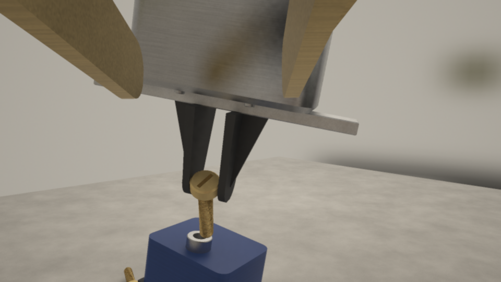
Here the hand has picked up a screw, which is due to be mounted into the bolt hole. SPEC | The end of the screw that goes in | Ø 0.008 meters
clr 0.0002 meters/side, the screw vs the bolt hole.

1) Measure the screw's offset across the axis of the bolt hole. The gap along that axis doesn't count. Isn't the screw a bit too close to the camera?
Yes
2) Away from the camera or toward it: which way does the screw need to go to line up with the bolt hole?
away
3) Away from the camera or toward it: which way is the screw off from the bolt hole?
toward
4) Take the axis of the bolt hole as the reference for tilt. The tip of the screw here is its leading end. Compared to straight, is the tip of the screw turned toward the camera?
No
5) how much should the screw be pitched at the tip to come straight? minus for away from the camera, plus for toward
+32.6°
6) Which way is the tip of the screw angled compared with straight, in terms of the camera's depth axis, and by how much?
Away from the camera, 32.6°
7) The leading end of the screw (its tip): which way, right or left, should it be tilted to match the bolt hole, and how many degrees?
Left, 5.7°
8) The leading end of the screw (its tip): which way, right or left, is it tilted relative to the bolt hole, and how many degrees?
Right, 5.7°
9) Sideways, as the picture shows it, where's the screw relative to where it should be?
Too far right
